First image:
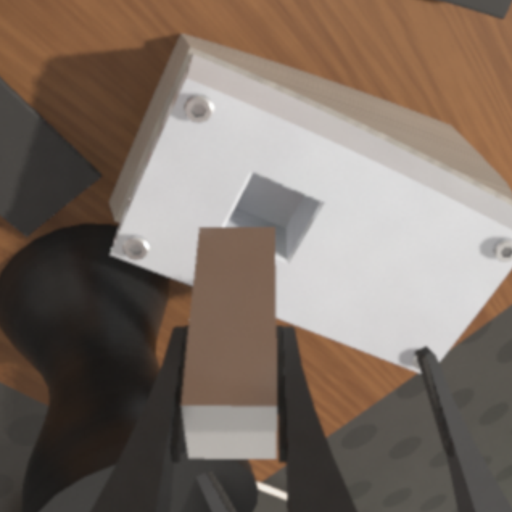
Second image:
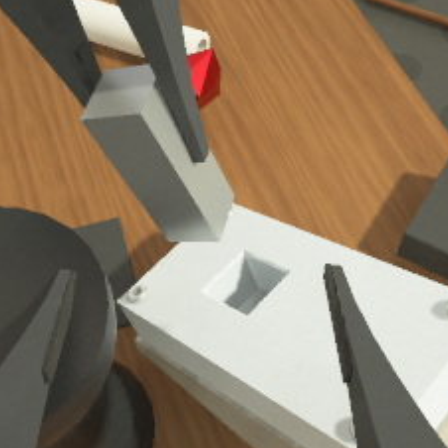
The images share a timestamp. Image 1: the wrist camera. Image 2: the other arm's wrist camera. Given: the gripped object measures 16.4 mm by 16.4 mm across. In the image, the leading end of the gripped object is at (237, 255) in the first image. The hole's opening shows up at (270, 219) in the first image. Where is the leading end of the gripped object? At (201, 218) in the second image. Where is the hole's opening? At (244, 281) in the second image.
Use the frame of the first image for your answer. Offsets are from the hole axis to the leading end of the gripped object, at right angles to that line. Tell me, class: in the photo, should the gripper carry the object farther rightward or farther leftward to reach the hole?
It should carry it farther rightward.

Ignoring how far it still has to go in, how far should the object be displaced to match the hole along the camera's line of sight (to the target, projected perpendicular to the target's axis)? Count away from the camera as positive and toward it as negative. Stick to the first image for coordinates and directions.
+3.3 mm

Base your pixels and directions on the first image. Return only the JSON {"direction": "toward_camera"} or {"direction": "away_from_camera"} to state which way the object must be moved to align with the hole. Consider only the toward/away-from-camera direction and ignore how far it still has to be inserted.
{"direction": "away_from_camera"}

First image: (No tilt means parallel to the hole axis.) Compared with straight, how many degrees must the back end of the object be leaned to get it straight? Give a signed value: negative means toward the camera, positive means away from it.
-9°

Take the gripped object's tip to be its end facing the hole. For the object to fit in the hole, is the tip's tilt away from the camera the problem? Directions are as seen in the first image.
No

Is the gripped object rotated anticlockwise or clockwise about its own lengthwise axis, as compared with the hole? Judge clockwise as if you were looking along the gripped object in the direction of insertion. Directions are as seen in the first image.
anticlockwise
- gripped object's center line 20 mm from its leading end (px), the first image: (235, 320)
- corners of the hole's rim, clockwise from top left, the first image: (252, 174), (320, 203), (287, 261), (221, 234)
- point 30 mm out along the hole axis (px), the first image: (272, 286)
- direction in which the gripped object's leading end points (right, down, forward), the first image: [0.01, -0.75, 0.66]
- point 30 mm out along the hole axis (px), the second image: (213, 207)
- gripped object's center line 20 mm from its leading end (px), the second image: (172, 172)
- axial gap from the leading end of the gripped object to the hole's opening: 22.9 mm
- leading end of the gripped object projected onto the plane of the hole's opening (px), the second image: (225, 272)
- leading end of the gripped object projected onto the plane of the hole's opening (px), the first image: (240, 207)
